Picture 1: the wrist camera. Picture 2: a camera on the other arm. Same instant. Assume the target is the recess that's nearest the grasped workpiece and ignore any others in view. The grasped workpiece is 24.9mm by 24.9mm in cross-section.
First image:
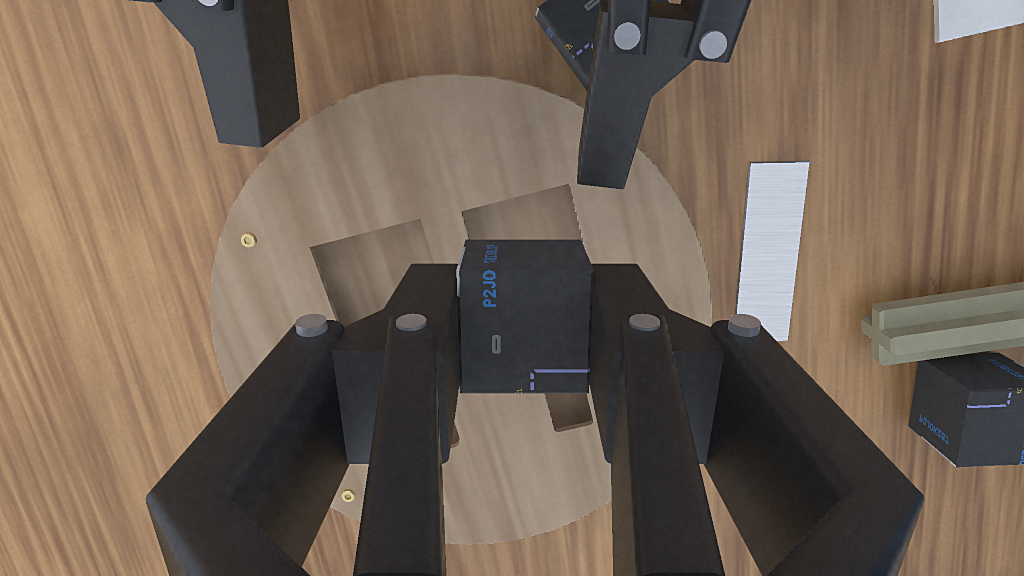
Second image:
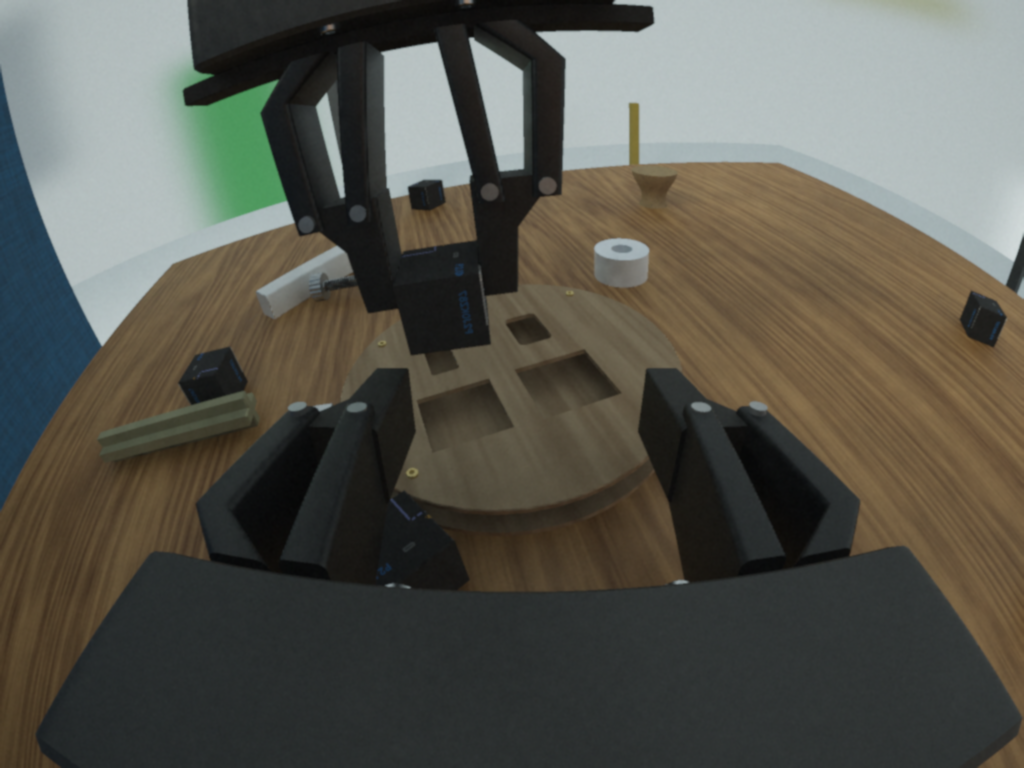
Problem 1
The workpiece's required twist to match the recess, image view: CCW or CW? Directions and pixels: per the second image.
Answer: CCW
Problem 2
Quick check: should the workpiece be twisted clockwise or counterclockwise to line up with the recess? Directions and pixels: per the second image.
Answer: counterclockwise
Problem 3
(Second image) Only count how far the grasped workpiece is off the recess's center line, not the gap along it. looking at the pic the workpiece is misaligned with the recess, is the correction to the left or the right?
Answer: to the left
